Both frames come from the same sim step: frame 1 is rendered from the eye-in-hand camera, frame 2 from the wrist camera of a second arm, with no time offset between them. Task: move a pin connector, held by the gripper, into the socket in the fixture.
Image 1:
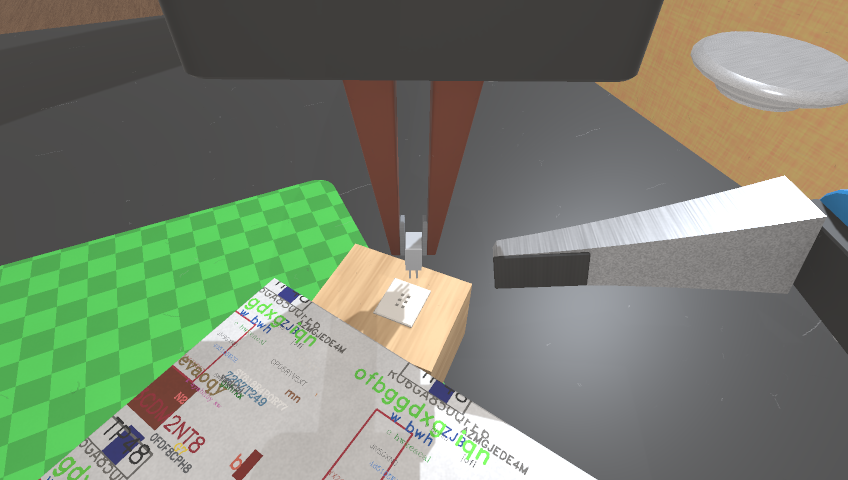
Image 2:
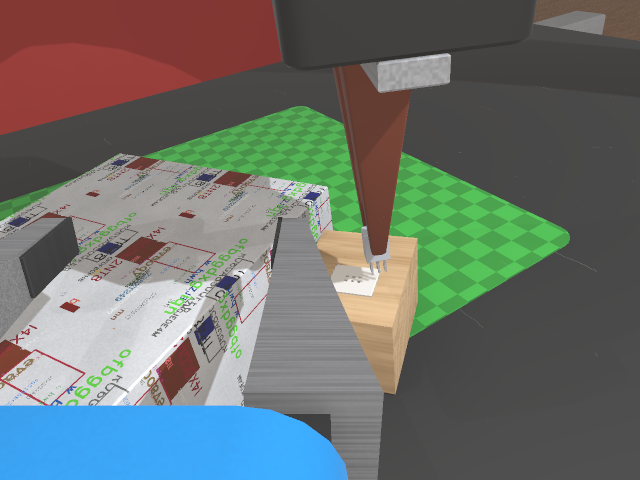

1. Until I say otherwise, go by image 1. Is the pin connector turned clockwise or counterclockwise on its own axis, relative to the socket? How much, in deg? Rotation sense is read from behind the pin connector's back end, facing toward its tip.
counterclockwise, 25 degrees
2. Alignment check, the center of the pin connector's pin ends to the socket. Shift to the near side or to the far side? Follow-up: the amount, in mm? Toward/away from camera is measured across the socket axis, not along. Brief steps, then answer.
Image 1: tip at (413, 272), socket at (402, 300)
Image 2: tip at (378, 270), socket at (353, 278)
Let g be the gap along the axis, d the offset away from image 1's camera, and s the offset to the right in image 1
s ≈ 4.3 mm
In image 1 it looks 10.7 mm out along the axis: 0.59 g + 0.8 d - 0.02 s = 10.7
In image 2 it looks 9.8 mm across the axis (right is positive): 0.99 d + 0.12 s = 9.8
Solving: g = 5.6 mm, d = 9.4 mm
Answer: near side, 9.4 mm
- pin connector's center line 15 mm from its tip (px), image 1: (413, 247)
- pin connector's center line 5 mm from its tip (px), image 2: (377, 260)
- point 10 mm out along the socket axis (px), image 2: (350, 258)
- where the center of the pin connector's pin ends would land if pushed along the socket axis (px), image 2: (379, 281)
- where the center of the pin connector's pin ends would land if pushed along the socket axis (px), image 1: (413, 281)
